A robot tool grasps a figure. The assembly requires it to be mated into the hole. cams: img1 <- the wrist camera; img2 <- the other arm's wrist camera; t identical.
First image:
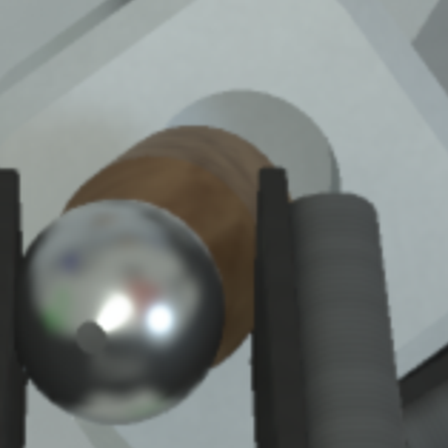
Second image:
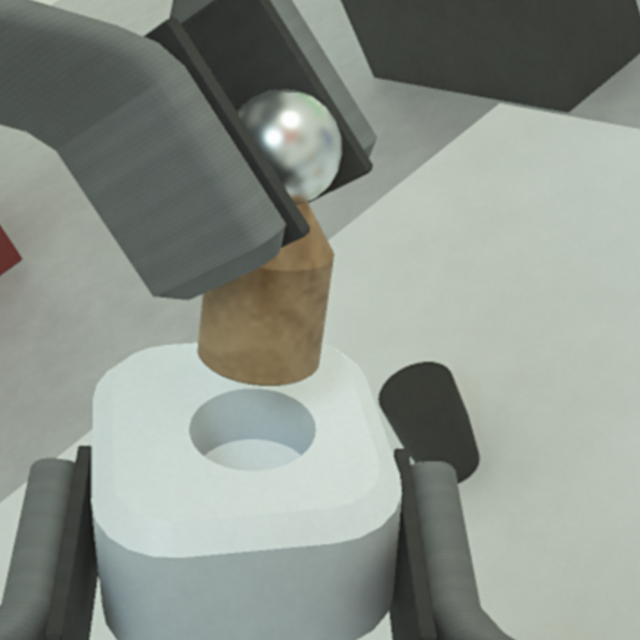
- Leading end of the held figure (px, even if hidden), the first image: (198, 225)
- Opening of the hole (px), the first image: (241, 190)
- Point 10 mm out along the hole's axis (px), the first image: (249, 222)
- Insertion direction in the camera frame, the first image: [0.00, 0.04, 1.00]
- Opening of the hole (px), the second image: (252, 427)
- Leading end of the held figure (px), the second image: (257, 360)
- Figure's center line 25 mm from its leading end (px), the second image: (286, 118)
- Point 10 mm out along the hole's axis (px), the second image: (252, 346)
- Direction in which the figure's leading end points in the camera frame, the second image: [-0.11, 0.95, 0.30]
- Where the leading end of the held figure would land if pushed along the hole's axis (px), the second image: (258, 408)
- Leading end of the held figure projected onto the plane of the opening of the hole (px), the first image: (195, 206)
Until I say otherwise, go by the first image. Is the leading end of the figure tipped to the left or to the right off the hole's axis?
Right
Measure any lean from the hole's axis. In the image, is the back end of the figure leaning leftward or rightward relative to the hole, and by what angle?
Leftward, 12°
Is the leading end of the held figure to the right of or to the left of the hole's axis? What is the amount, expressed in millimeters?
Left, 3.0 mm
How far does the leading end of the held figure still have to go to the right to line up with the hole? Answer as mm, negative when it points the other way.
3.0
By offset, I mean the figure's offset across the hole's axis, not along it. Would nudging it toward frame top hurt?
No
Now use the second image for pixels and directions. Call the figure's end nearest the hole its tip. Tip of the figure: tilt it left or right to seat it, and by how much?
Right by 6°
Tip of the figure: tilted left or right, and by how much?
Left by 6°
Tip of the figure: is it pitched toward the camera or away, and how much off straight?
Toward, 11°
